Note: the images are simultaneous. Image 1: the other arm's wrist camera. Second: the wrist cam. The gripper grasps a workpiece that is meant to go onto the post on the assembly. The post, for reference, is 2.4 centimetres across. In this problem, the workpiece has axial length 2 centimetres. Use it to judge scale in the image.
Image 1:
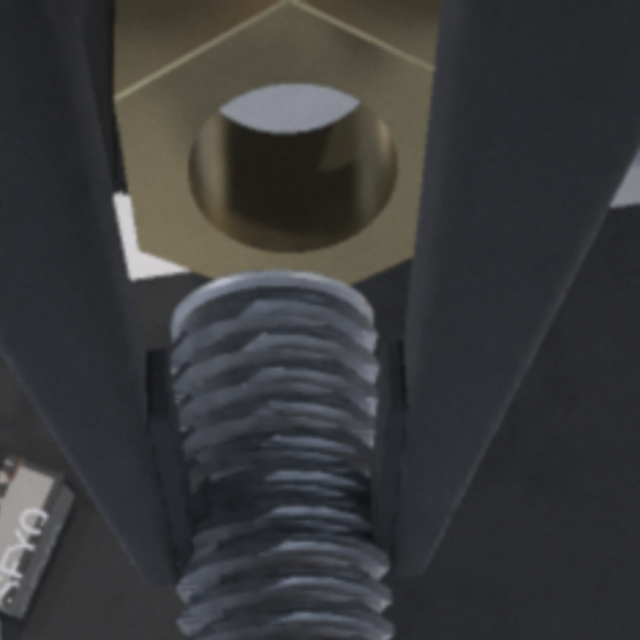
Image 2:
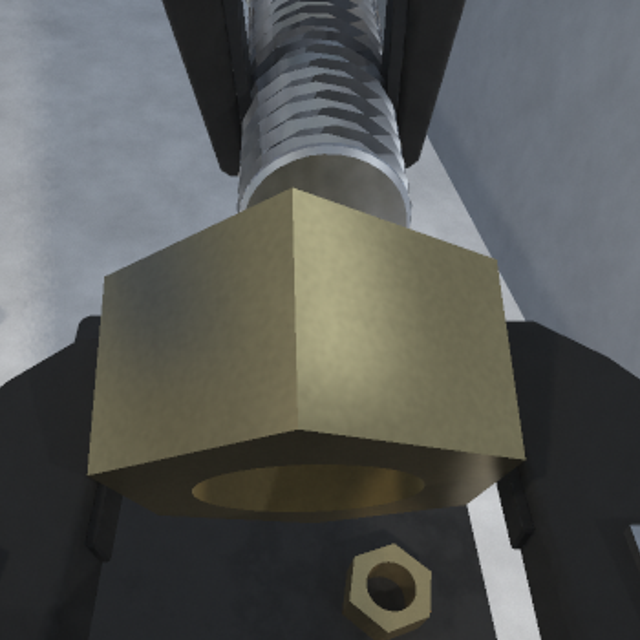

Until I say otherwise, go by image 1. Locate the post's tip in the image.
[272, 319]
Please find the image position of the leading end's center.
[293, 174]
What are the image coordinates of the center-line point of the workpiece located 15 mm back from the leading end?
[288, 81]
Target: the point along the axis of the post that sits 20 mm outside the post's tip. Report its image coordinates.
[265, 160]
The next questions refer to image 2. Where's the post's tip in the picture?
[325, 230]
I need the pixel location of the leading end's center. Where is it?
[303, 320]
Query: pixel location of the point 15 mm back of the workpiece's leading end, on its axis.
[307, 444]
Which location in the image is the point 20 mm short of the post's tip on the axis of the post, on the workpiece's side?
[331, 346]
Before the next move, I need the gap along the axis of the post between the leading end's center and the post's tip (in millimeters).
17.1
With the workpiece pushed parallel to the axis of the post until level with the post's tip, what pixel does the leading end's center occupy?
[301, 222]
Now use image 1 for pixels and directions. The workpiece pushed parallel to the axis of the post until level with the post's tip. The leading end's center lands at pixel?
[299, 312]
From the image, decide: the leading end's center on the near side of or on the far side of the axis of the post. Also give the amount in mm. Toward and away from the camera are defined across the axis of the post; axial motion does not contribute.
1.4 mm to the near side
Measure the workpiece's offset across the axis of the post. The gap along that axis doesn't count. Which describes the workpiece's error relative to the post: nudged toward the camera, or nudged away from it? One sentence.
It's nudged toward the camera.
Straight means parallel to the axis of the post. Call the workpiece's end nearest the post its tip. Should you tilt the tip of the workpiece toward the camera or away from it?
away
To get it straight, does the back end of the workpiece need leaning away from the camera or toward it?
Toward the camera
